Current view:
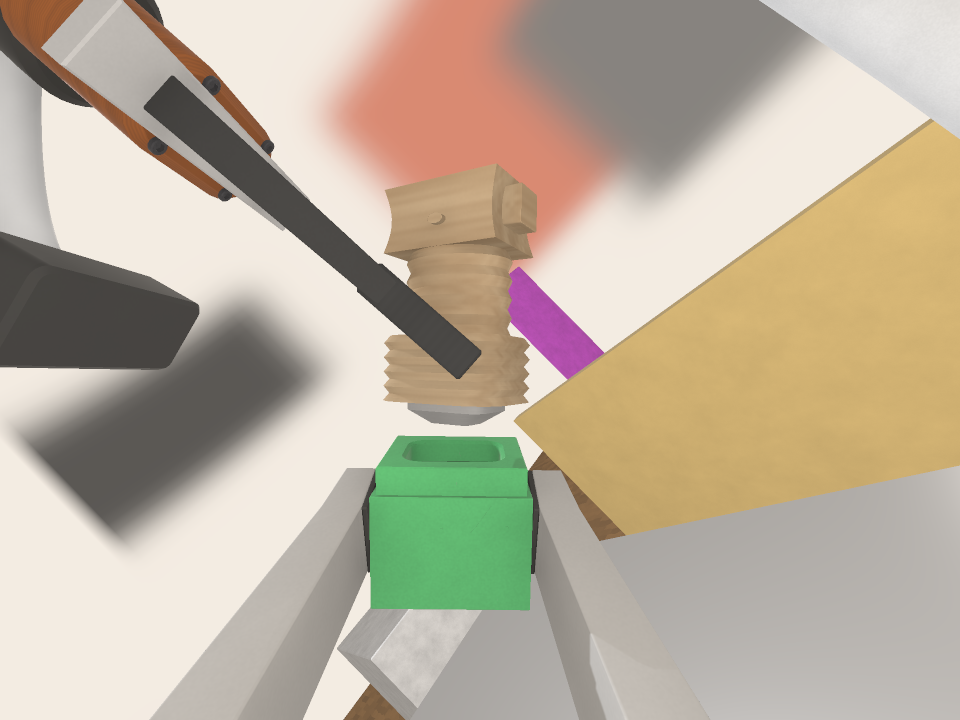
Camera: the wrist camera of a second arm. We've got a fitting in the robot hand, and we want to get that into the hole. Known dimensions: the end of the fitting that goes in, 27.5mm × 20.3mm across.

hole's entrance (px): (454, 450)
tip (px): (456, 422)
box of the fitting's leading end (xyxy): [427, 419, 484, 426]
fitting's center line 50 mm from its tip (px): (458, 263)
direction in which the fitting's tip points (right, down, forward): [-0.02, 1.00, 0.01]
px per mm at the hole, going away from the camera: 0.9
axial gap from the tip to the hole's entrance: 8.1 mm
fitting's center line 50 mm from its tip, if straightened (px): (457, 260)
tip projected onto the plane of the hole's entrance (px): (455, 448)

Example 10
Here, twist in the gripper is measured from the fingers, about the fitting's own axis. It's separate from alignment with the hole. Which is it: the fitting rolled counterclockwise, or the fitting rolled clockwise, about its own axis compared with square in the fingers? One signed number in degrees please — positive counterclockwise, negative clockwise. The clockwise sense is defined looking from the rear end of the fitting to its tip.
-31

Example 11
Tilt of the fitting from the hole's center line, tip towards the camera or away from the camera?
towards

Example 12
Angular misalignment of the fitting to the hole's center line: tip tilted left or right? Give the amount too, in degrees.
left, 1 degree

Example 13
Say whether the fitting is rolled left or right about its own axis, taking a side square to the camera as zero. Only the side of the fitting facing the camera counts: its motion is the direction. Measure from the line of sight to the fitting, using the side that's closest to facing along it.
left

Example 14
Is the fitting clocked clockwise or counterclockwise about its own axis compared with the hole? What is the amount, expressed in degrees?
clockwise, 31 degrees
